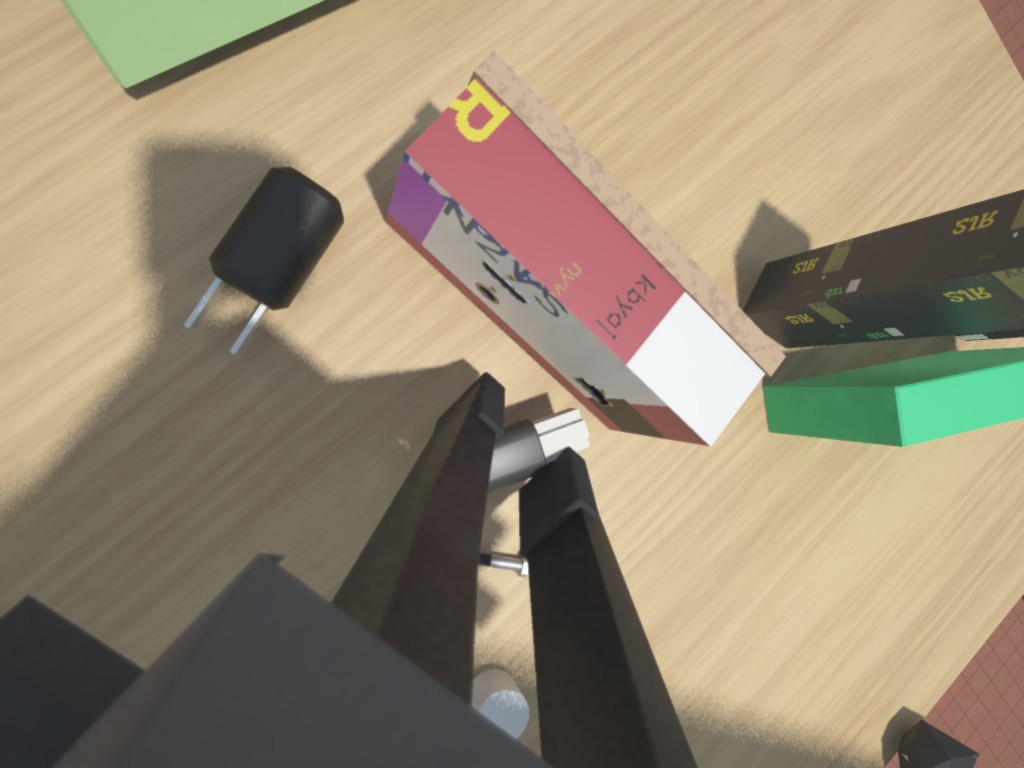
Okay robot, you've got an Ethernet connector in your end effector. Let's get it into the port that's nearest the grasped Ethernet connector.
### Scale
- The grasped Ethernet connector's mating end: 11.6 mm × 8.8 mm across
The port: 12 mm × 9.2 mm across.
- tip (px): [580, 426]
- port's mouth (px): [592, 391]
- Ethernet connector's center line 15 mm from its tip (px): [534, 443]
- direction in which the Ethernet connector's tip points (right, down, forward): [0.91, -0.31, 0.26]
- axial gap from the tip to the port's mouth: 10.0 mm
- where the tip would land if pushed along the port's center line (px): [600, 400]

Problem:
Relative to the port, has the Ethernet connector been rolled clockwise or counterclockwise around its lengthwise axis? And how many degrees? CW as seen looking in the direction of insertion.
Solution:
1 degree clockwise

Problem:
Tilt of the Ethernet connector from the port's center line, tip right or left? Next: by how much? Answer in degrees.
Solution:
29 degrees right

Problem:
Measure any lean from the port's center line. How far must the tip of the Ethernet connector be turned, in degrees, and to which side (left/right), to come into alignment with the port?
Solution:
29 degrees, left

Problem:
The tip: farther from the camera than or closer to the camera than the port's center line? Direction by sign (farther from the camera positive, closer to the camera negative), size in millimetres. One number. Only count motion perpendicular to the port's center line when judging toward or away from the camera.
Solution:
+2.3

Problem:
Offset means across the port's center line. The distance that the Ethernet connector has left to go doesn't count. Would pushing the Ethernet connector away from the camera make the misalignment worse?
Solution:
Yes

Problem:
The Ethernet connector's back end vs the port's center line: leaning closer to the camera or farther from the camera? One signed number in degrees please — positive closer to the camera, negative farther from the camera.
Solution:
+11

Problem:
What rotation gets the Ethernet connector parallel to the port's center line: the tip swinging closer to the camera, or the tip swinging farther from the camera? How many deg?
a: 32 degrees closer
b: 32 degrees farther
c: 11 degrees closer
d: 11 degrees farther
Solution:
c
